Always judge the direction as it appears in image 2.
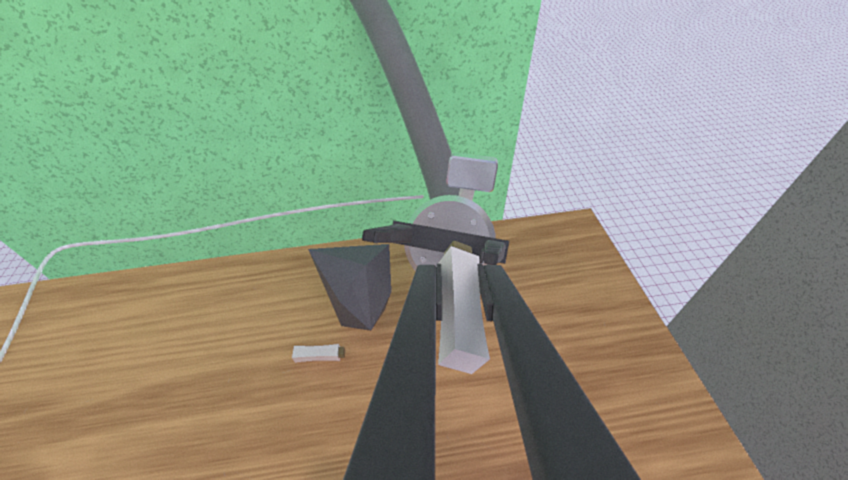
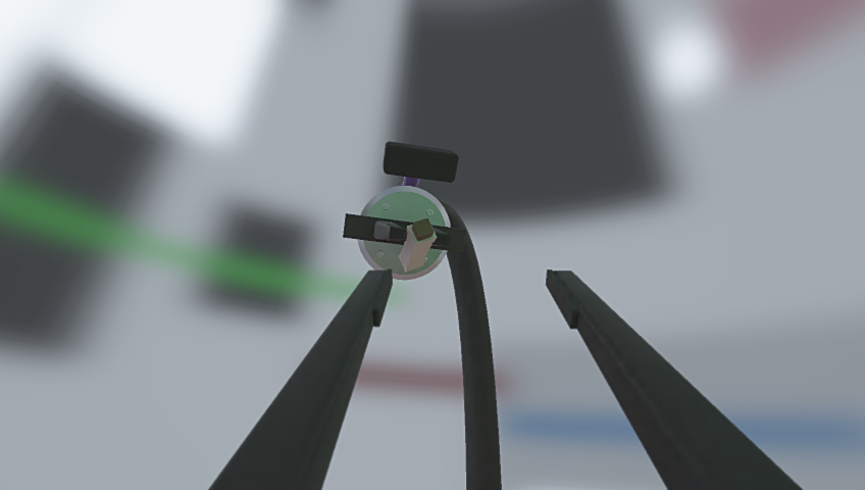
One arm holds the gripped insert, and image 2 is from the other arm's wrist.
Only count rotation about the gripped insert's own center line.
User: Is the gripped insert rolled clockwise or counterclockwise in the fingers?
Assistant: Counterclockwise

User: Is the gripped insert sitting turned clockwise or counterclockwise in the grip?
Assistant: Counterclockwise
